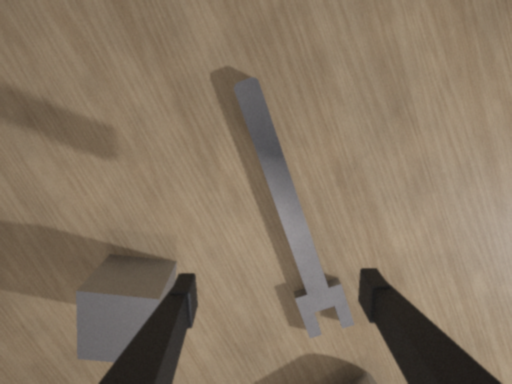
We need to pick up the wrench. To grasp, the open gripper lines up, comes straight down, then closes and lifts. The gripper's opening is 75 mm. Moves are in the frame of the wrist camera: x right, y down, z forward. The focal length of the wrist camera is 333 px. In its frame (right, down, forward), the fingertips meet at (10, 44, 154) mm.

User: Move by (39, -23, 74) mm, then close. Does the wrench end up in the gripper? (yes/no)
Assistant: yes

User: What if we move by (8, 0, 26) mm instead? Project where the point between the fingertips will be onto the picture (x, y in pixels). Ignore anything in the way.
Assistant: (288, 273)

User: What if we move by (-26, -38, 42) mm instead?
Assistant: (229, 202)

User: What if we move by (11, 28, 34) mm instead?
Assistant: (292, 320)

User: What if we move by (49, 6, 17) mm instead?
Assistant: (370, 289)
